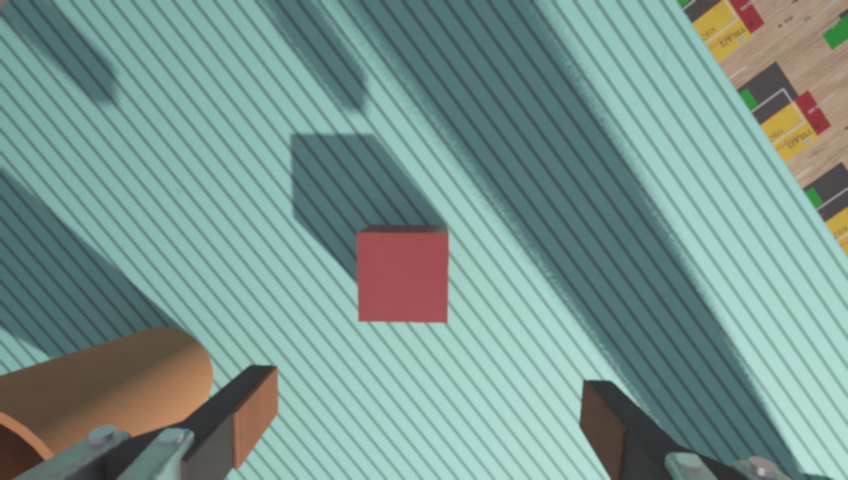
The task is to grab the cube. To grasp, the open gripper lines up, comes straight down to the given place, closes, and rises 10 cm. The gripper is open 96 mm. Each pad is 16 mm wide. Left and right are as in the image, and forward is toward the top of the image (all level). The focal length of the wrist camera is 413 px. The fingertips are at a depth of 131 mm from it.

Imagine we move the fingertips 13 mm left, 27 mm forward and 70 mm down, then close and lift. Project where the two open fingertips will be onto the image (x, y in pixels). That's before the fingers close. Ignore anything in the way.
[304, 266] and [504, 273]

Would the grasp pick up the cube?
Yes.
